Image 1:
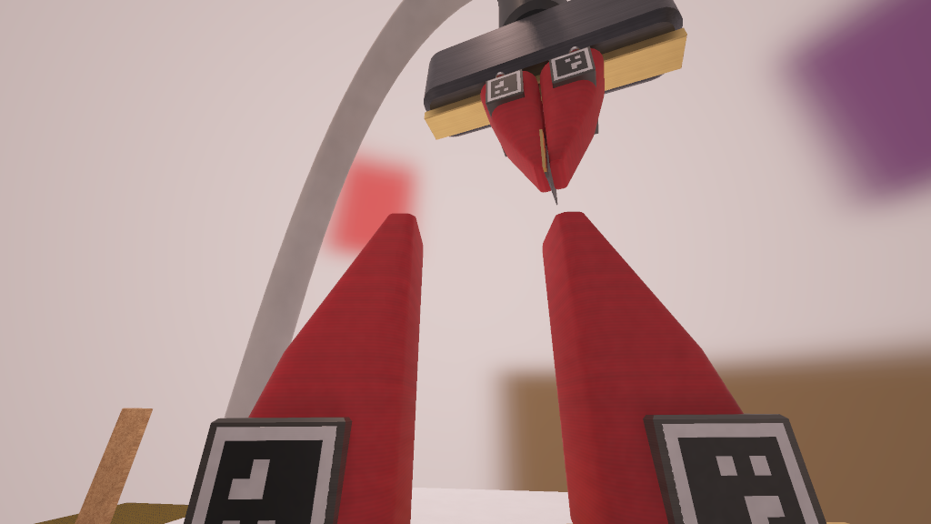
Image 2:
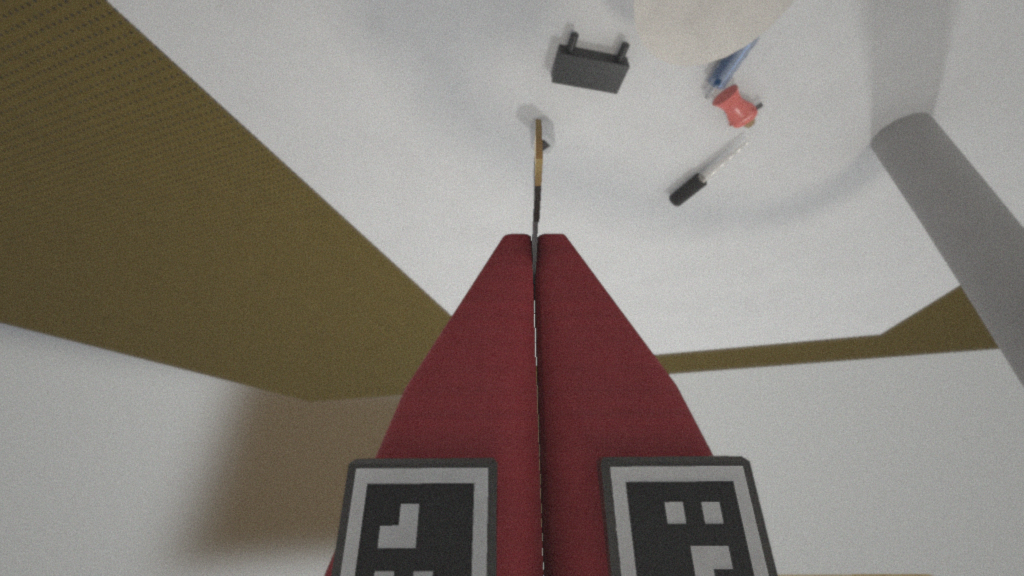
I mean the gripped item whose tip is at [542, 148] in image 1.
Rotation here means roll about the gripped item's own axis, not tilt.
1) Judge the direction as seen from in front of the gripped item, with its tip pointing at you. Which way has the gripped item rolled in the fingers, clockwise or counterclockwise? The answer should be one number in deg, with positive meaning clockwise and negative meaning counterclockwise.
2.8
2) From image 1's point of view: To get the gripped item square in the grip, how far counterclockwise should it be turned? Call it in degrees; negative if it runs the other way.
2.8
